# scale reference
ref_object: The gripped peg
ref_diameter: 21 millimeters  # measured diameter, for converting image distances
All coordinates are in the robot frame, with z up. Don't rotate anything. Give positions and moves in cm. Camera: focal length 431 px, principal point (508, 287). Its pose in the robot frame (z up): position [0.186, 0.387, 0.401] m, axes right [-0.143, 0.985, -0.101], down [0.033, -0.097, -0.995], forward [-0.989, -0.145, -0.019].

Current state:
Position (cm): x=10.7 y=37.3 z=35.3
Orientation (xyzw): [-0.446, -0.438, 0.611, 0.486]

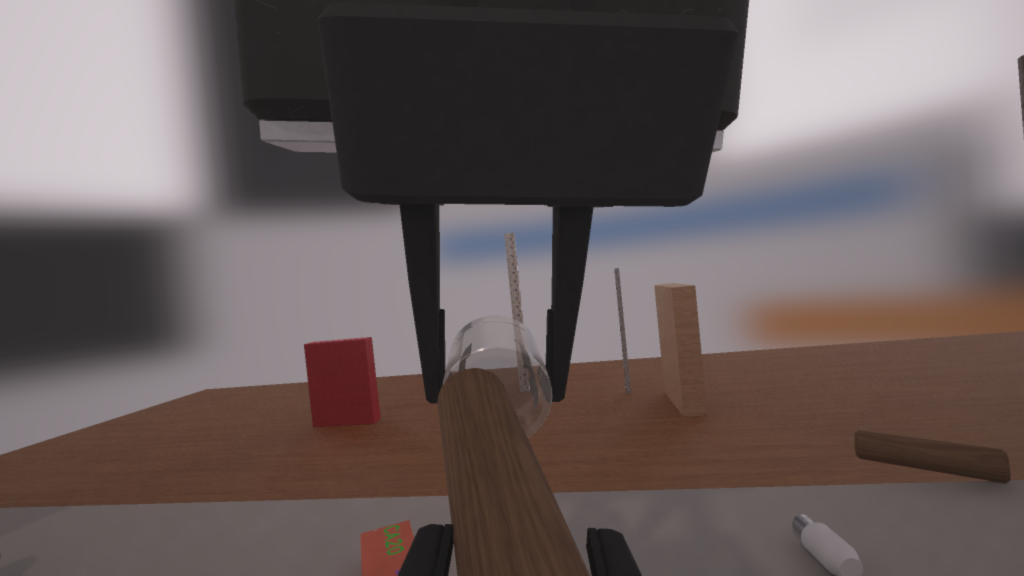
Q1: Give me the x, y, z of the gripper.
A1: x=10.7 y=37.3 z=35.3

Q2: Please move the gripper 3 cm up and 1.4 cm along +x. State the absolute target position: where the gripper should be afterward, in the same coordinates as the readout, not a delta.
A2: x=12.1 y=37.3 z=38.3

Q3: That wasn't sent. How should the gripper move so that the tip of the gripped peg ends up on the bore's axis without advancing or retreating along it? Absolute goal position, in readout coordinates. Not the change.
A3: x=10.5 y=38.0 z=35.1
